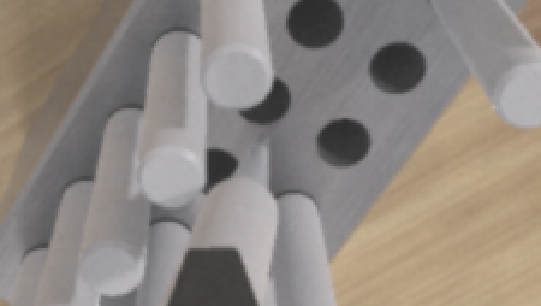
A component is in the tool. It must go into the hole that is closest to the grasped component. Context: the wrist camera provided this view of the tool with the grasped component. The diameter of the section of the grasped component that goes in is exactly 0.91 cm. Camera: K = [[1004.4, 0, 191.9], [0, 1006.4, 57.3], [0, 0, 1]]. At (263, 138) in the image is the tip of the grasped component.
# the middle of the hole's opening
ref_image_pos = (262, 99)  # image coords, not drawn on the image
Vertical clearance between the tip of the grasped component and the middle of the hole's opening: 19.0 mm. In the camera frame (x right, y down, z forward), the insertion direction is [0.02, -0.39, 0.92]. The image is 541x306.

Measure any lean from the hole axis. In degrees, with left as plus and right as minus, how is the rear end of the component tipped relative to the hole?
+5.4°
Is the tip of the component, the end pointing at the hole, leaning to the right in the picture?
Yes
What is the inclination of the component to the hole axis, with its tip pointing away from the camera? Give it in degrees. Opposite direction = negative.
14.7
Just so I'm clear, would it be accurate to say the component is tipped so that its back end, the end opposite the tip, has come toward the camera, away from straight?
Yes
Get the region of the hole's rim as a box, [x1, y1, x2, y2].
[234, 74, 290, 124]
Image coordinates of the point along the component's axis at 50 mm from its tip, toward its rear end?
(241, 211)
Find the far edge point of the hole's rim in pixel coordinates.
(265, 124)
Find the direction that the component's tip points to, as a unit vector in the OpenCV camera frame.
[0.14, -0.16, 0.98]
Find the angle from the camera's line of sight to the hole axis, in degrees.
25.6°
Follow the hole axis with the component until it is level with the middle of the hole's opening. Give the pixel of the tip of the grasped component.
(259, 99)
